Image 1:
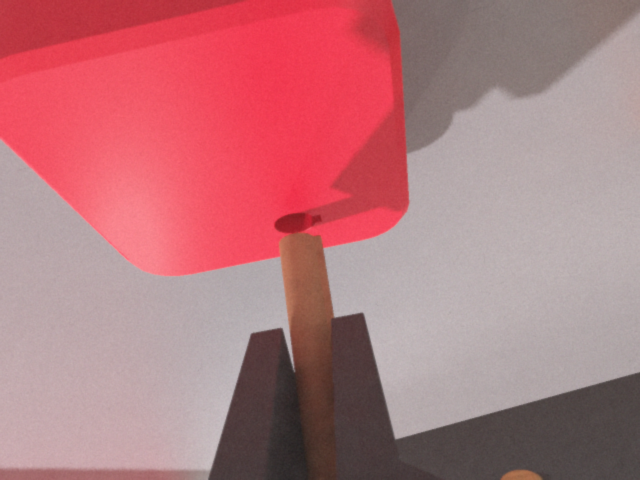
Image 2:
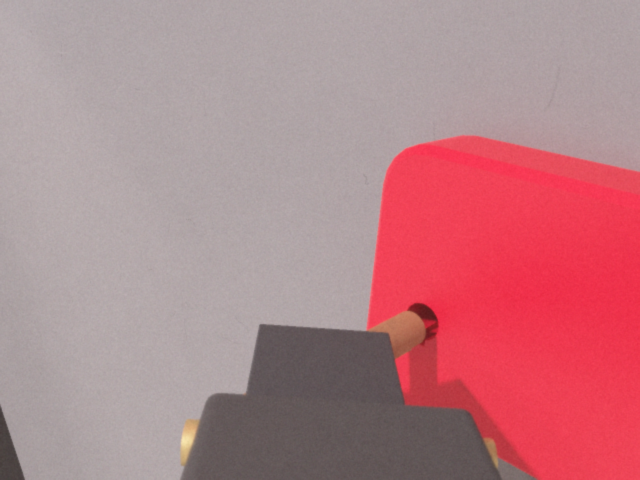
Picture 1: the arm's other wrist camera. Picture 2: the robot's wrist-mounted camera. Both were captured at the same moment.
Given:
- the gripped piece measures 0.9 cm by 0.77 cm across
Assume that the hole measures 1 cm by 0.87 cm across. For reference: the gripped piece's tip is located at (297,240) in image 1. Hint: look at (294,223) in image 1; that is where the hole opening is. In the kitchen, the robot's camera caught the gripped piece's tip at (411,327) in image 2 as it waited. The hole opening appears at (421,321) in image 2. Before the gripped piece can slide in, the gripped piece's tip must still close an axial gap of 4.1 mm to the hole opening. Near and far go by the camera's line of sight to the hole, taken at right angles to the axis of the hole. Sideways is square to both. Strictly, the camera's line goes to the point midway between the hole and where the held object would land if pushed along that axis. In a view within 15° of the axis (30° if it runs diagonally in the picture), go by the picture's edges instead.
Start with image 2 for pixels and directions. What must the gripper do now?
It's lined up and straight, so push it straight in.
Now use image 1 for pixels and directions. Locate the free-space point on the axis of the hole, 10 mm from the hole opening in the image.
(301,266)
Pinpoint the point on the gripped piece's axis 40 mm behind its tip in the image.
(324,437)
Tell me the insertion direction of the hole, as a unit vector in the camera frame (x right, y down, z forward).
[-0.14, -0.88, 0.45]
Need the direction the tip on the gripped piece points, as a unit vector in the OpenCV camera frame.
[-0.14, -0.88, 0.45]
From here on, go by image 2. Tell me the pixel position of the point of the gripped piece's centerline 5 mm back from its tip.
(398,334)
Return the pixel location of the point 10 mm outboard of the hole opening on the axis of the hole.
(395,336)
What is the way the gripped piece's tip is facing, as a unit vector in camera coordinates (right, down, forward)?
[0.67, -0.22, 0.71]
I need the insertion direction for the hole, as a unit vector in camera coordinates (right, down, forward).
[0.67, -0.22, 0.71]
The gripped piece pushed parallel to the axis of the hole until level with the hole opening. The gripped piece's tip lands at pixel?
(421,321)
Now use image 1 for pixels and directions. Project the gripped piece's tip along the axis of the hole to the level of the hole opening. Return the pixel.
(294,223)
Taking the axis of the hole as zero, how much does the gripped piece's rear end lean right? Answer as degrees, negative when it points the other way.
0
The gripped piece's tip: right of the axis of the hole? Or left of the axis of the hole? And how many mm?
Left, 0.1 mm
